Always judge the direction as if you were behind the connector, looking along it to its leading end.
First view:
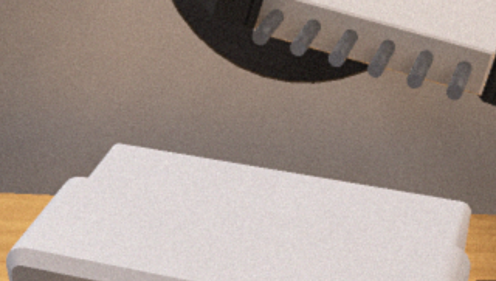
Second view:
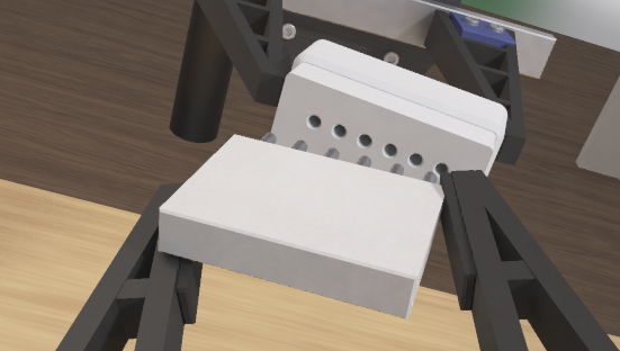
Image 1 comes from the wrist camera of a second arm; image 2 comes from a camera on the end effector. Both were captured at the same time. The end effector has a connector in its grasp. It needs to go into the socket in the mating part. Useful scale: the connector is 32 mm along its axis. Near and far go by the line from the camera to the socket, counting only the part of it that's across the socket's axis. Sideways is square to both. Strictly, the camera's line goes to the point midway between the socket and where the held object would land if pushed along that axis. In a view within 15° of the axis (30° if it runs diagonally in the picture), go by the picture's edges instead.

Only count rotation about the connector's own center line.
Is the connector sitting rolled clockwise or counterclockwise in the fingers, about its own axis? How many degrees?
10° clockwise
